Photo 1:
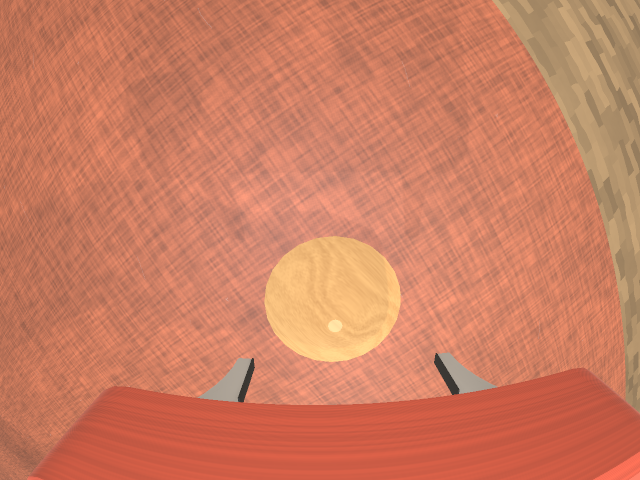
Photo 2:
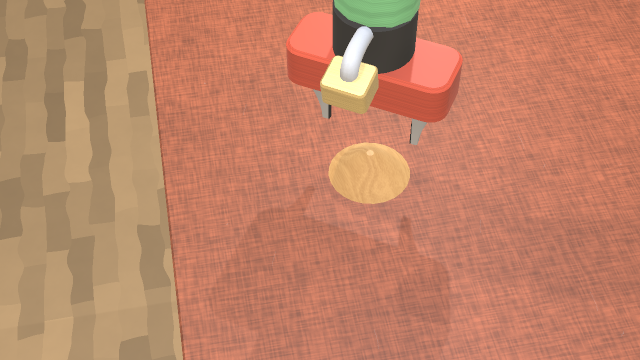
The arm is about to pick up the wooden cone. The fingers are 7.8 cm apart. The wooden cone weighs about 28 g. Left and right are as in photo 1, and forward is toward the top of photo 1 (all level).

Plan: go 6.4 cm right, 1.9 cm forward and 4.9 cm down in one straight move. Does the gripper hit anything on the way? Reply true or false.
true
